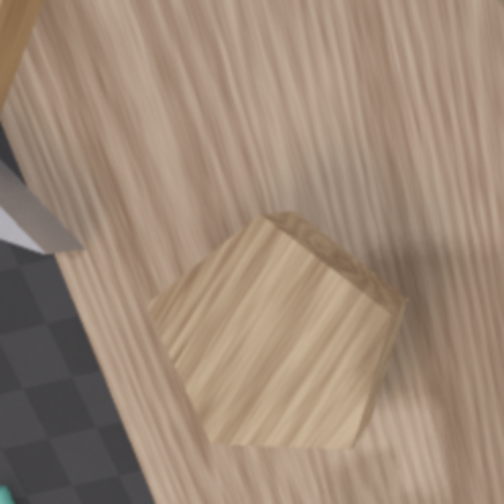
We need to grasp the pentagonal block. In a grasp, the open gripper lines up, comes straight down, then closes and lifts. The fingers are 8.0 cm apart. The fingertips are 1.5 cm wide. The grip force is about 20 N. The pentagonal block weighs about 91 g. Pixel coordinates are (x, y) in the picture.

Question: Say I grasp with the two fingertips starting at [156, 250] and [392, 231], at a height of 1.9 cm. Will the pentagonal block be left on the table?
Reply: Yes.
